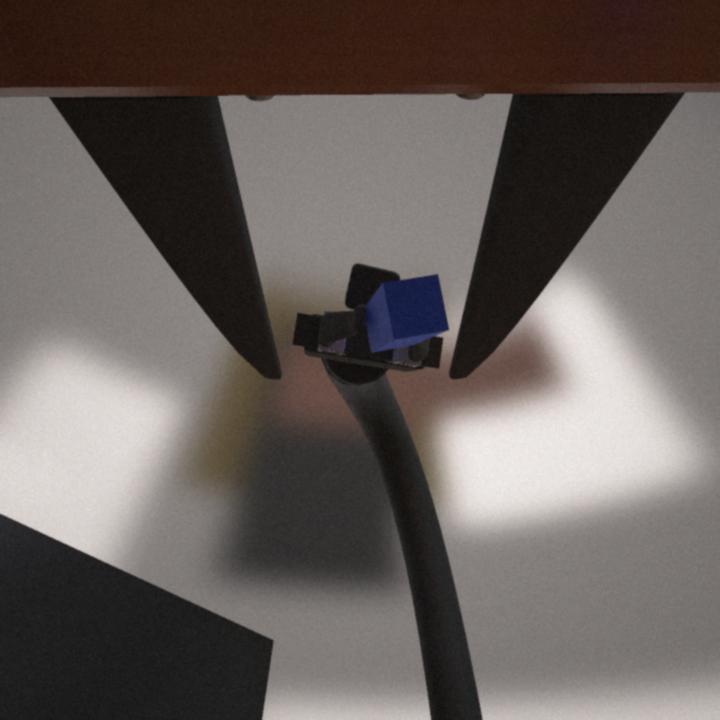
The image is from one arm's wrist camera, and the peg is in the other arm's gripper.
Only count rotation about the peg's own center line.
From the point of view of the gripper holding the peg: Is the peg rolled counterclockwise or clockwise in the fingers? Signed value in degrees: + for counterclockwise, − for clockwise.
-20
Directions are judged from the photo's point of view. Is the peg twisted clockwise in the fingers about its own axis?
no
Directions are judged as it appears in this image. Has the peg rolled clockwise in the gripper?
no
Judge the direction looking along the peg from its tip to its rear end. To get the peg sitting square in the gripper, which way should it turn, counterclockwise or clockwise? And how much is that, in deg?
20° clockwise
